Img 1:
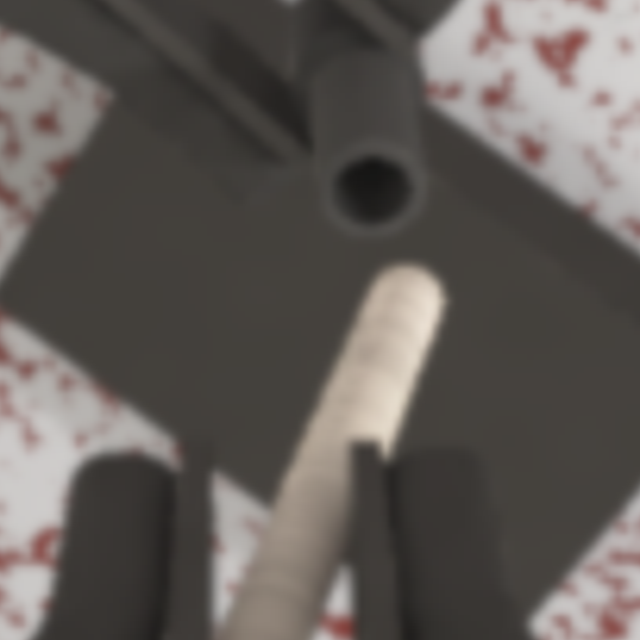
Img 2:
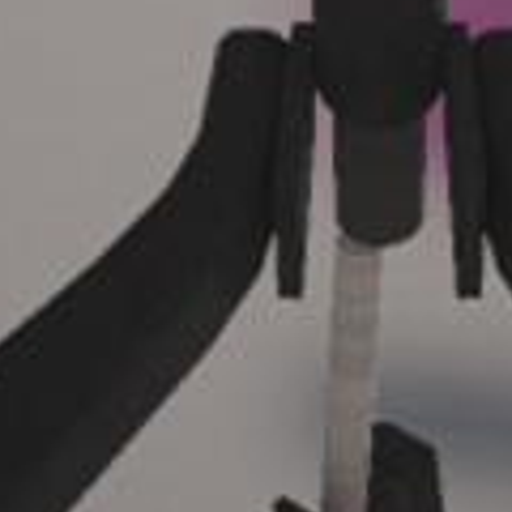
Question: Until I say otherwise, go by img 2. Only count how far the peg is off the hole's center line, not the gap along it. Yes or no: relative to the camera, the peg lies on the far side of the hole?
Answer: Yes
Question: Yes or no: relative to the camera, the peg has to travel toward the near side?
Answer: Yes
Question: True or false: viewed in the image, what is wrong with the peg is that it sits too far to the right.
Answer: False
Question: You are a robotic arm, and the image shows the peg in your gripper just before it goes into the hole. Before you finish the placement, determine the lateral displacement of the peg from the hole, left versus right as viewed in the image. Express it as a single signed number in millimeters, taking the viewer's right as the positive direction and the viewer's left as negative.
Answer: -2.0 mm
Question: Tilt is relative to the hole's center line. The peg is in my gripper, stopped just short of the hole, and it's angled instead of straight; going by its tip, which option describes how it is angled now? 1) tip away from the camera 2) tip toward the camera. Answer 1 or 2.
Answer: 1
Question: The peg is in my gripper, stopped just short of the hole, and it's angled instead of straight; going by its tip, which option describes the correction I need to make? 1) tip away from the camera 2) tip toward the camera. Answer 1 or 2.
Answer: 2
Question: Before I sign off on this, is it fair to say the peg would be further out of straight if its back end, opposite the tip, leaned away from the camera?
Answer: No
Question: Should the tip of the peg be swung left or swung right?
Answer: It should be swung left.
